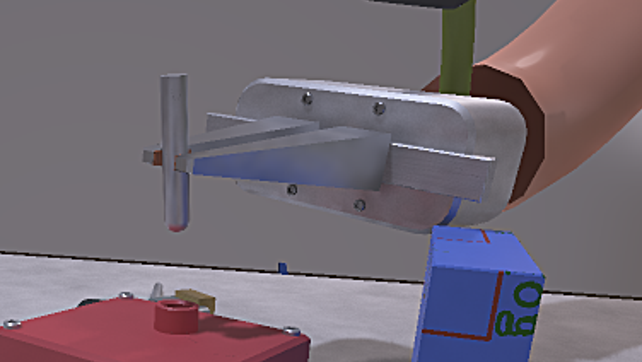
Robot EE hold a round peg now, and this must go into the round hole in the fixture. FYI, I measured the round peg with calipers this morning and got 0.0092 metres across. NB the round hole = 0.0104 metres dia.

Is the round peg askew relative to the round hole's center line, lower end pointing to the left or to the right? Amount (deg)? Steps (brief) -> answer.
Lower end at (177, 231)
50 mm back along its center line: (173, 83)
If it were straight, that would be at (187, 82)
The difference has a component of 13.1 px to the left
At about 3.02 px/mm, that's 13.1 / 3.02 = 4.3 mm
Its upper end leans asin(4.3 / 50) = 5° that way, so its lower end points to the right
Answer: 5° right
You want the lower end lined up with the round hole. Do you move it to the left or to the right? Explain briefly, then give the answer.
Lower end at (177, 231), round hole at (177, 304)
Gap along the axis ≈ 26.6 mm
Pushed straight in, it lands at (172, 305)
Its miss has a component of 4.4 px to the left
Scale that way ≈ 2.76 px/mm
Offset = 4.4 / 2.76 = 1.6 mm
Answer: Right
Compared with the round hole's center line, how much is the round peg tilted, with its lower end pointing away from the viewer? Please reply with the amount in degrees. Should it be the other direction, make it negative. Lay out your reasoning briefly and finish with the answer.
If it were straight, the round peg would be seen about 82° from end-on
It's seen about 76° from end-on
Its upper end leans 82 - 76 = 6° toward the viewer, so its lower end points away from the viewer
Answer: 6
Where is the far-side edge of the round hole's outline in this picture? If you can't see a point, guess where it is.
(177, 300)
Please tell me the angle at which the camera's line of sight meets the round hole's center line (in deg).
77
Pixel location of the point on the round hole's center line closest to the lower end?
(182, 231)
